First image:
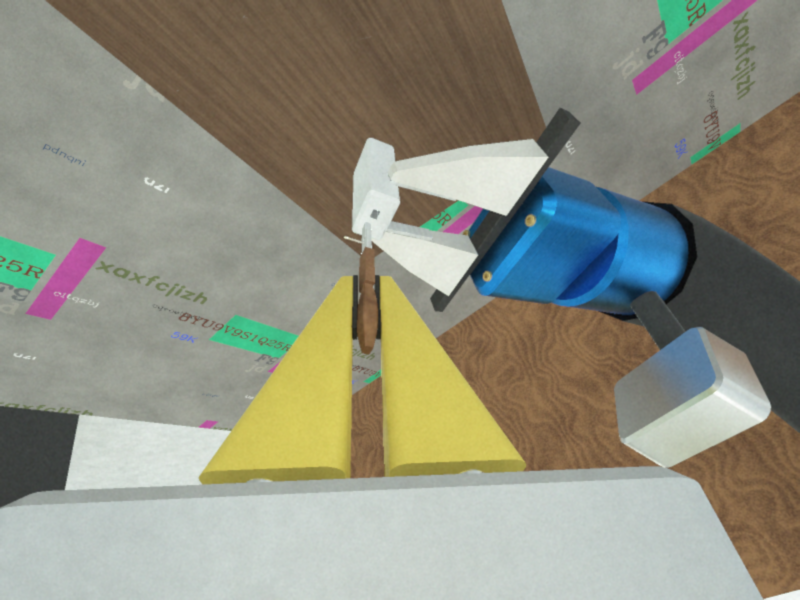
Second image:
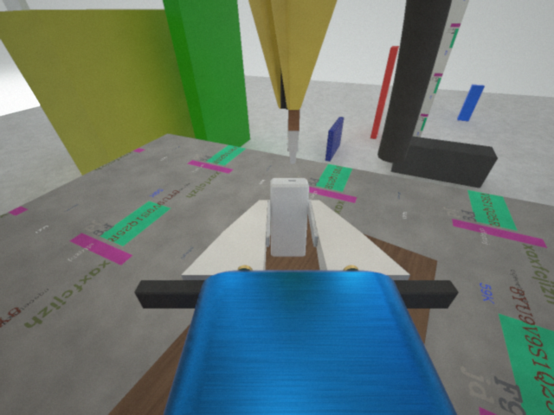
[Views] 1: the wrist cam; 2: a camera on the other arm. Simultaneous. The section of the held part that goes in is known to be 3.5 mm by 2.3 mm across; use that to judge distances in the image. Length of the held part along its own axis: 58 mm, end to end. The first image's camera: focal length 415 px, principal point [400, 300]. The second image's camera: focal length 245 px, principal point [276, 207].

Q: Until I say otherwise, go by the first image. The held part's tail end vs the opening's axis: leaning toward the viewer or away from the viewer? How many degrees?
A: toward, 0.1 degrees
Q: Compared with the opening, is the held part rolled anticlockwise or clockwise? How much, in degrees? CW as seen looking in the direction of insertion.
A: Can't tell exactly from this view: somewhere between 22.0 degrees clockwise and 8.0 degrees anticlockwise. A closer look or another angle would help.
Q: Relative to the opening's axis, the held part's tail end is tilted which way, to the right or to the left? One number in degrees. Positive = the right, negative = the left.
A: -0.1
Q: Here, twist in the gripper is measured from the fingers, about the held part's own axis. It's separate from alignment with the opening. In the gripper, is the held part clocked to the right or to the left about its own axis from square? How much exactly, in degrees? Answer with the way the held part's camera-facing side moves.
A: Can't tell exactly from this view: somewhere between 4.0 degrees right and 34.0 degrees right. A closer look or another angle would help.
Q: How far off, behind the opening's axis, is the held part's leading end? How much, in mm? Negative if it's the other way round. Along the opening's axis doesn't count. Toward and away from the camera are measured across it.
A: -1.6
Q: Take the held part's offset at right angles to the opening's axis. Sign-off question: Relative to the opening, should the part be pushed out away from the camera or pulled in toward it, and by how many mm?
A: Out away from the camera, 1.6 mm
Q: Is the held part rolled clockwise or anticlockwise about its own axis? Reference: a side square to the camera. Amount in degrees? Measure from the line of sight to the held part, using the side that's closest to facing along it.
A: Unclear from this view: somewhere between 38.0 degrees clockwise and 8.0 degrees clockwise. A closer look or another angle would help.
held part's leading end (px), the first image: [366, 223]
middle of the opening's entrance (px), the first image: [375, 214]
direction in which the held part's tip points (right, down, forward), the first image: [-0.06, -0.71, 0.70]
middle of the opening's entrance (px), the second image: [292, 180]
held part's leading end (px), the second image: [292, 163]
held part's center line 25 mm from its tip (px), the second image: [293, 114]
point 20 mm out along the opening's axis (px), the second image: [293, 143]
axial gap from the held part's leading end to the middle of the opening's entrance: 8.4 mm
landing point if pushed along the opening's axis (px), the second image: [292, 178]
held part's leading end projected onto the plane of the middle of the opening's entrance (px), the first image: [366, 210]
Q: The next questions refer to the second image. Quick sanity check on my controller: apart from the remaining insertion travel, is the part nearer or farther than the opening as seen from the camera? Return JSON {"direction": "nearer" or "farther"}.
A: {"direction": "farther"}
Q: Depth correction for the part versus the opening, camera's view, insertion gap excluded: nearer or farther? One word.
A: nearer
